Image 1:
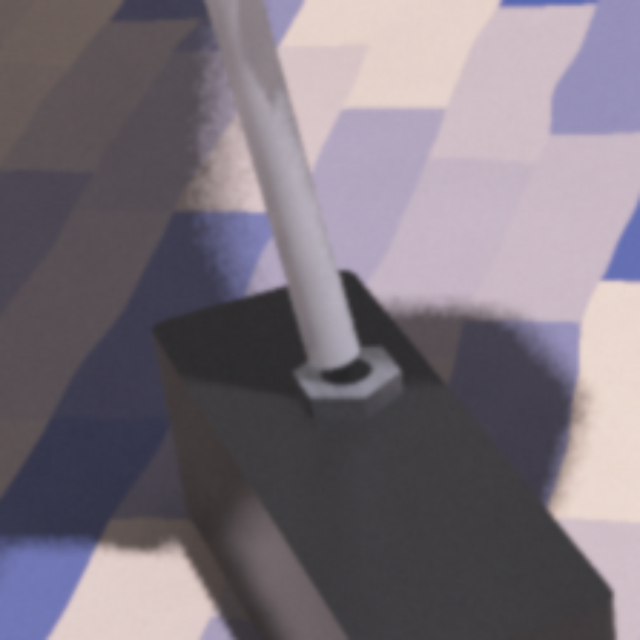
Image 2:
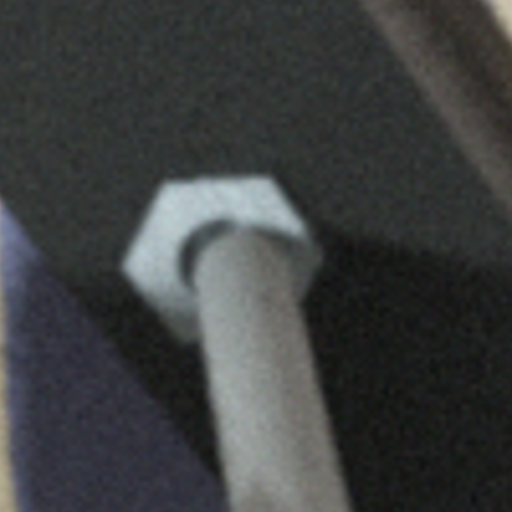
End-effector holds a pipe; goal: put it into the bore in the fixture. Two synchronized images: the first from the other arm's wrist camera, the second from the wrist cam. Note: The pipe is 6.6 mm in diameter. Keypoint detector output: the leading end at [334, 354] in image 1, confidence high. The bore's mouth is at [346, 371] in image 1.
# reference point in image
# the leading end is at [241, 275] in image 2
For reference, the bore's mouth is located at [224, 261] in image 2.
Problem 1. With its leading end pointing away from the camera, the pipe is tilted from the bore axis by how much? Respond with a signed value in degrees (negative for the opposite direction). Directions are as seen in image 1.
-1

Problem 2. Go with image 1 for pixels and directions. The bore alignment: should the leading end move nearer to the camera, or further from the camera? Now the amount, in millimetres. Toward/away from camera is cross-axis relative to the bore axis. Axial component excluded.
0 mm

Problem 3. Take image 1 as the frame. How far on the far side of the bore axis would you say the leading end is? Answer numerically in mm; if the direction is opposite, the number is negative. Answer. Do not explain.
0

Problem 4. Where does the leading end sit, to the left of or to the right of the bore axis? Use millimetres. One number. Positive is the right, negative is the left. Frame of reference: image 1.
-1

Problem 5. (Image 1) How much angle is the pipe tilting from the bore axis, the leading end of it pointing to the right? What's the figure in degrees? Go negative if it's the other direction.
+7

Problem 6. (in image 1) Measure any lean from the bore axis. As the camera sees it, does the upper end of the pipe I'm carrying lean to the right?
No
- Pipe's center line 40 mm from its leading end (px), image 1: [254, 70]
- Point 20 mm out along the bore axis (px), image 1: [326, 233]
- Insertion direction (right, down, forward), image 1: [0.13, 0.79, 0.60]
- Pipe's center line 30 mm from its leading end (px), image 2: [280, 468]
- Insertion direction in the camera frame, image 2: [-0.04, -0.40, 0.91]
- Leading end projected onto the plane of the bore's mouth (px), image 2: [242, 261]
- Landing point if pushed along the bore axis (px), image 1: [336, 371]
